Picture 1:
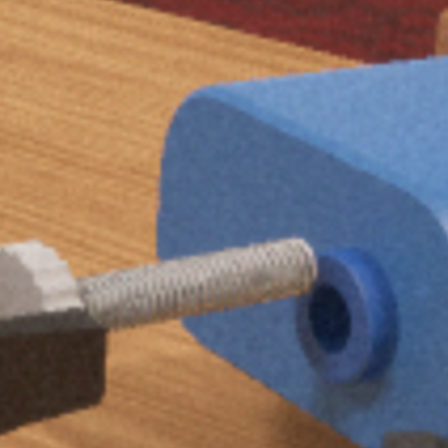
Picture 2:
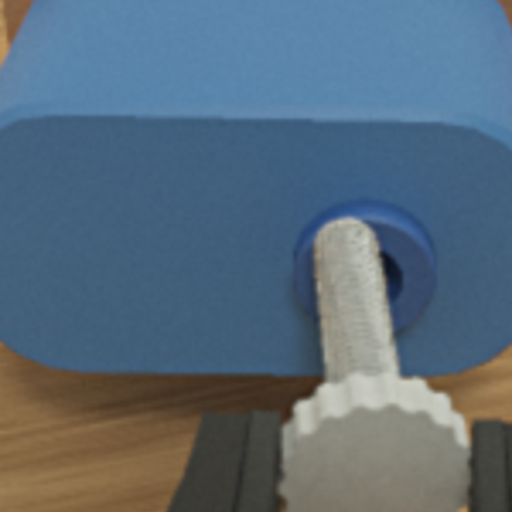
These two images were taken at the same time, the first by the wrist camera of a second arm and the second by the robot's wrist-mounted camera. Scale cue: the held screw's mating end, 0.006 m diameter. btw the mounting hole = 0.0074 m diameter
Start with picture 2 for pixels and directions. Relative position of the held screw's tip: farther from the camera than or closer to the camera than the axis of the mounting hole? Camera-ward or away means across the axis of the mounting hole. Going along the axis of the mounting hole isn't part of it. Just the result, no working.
closer

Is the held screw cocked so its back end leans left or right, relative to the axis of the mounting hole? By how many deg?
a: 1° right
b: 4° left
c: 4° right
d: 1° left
c

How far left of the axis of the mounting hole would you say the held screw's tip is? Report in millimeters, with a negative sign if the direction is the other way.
2

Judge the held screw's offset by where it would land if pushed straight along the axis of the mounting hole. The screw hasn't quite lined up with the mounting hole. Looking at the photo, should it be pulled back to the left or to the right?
It should be pulled back to the right.
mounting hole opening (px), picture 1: x=329, y=319
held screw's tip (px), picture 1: x=299, y=265
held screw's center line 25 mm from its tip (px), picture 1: x=100, y=304
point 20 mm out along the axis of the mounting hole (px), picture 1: x=166, y=348
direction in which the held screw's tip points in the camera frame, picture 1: [0.83, -0.17, 0.53]
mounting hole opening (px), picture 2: x=365, y=280
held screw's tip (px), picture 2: x=345, y=245
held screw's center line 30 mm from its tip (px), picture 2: x=371, y=436
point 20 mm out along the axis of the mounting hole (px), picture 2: x=366, y=400
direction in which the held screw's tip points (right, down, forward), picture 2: [-0.09, -0.56, 0.82]
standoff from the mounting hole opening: 3 mm
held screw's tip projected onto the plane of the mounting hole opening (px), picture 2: x=345, y=229
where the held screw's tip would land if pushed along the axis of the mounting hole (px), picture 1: x=323, y=262

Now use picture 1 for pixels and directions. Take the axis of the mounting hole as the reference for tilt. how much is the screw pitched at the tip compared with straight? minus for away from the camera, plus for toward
-4°

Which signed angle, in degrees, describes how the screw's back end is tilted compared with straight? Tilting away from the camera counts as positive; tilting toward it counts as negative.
-4°
